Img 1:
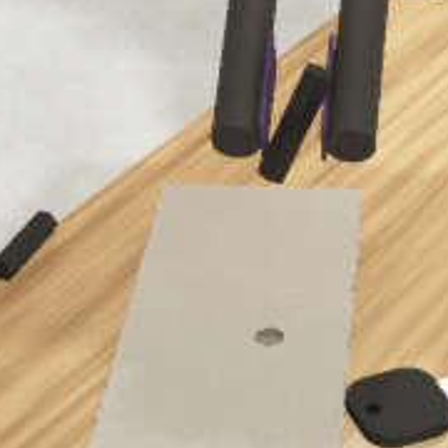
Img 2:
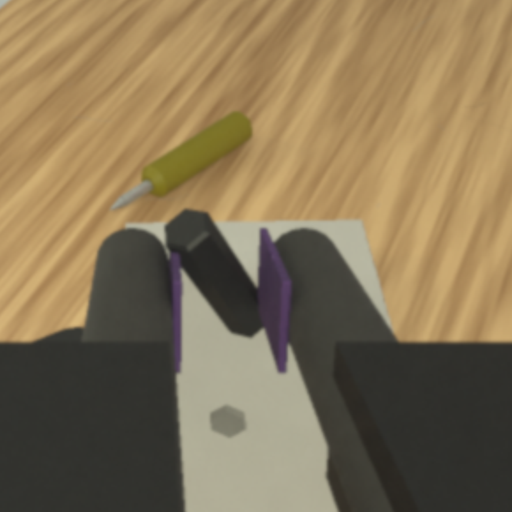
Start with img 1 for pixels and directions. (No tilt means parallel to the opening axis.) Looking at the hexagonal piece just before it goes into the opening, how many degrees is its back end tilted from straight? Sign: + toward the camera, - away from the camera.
-7°
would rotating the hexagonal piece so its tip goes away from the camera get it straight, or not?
yes
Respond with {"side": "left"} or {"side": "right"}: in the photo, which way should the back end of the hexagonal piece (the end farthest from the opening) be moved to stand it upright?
{"side": "left"}
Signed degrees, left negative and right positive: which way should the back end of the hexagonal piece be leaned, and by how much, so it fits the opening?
-26°
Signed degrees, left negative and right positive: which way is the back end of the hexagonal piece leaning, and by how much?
+26°
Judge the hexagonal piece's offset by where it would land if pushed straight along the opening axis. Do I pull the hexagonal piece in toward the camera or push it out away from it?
Pull it in toward the camera, 8.9 mm.
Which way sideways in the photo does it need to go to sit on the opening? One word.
left
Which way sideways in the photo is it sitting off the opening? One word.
right
